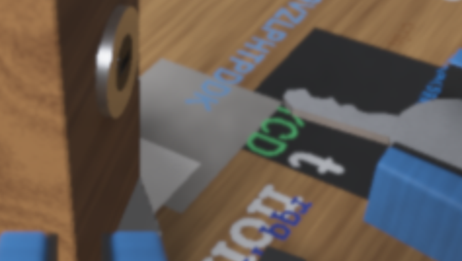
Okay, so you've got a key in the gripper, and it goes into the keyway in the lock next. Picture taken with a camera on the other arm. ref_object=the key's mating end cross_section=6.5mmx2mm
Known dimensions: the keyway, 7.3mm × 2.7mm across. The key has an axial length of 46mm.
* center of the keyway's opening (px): (124, 62)
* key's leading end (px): (285, 97)
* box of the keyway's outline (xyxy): [119, 48, 129, 77]
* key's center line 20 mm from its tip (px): (382, 126)
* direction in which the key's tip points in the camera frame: [-0.84, -0.31, 0.45]
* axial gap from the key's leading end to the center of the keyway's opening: 34.2 mm
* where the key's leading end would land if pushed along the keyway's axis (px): (124, 72)
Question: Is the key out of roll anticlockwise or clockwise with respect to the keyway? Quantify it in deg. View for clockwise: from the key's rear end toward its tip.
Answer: Unclear from this view: probably between 7 degrees clockwise and 21 degrees anticlockwise. I'd look again from closer, or from another side.
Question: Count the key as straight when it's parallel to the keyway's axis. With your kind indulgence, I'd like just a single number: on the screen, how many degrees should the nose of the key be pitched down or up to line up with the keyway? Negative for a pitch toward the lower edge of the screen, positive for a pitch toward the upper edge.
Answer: -8°
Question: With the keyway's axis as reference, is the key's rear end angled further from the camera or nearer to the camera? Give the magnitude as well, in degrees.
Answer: 12 degrees nearer
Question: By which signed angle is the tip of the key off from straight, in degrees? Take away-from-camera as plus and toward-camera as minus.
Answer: +12°
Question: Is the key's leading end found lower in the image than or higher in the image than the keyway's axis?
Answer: lower
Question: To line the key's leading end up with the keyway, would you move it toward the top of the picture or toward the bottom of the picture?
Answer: up
